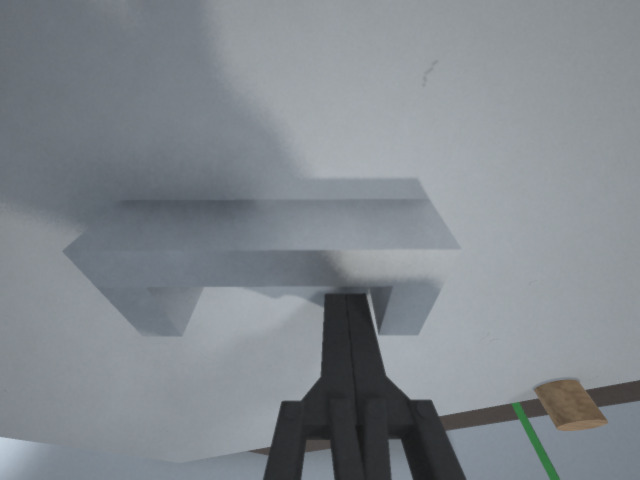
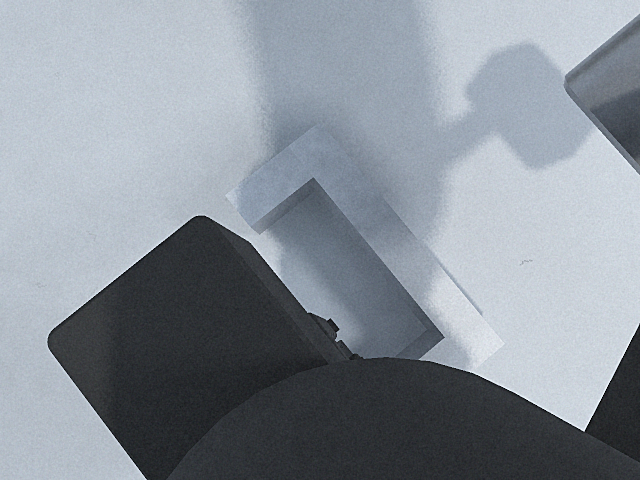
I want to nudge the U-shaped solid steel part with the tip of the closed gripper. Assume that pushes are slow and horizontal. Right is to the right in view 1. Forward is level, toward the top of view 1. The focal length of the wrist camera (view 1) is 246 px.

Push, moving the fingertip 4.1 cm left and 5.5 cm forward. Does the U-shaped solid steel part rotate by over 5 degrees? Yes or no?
No

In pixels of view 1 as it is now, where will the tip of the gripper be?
[231, 209]

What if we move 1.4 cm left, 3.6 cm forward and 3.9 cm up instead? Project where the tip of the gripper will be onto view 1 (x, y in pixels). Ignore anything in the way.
[312, 352]
